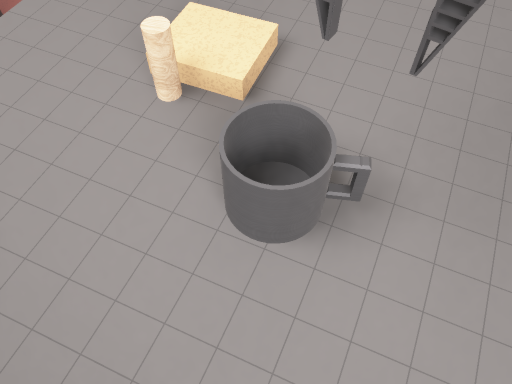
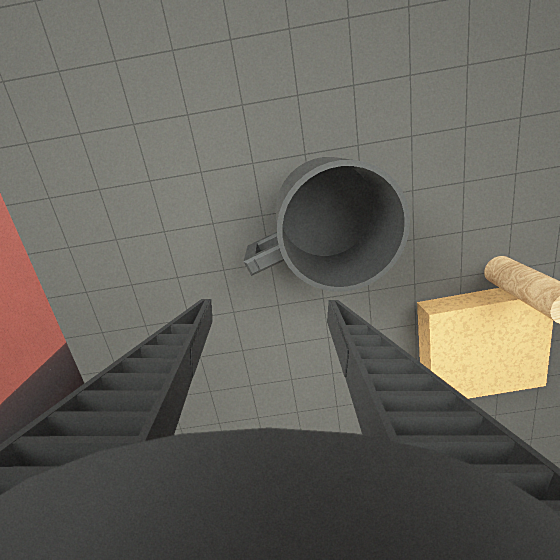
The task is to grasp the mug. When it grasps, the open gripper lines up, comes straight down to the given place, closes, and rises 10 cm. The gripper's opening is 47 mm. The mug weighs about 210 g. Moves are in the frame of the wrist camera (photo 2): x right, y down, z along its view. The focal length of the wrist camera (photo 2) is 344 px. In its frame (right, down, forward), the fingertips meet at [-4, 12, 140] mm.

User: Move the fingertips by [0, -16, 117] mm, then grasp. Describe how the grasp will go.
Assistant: A finger hits the mug on the way in.

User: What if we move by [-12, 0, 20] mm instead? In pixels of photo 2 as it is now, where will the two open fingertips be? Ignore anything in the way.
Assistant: [195, 306] and [296, 307]

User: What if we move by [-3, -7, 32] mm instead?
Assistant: [218, 289] and [312, 290]
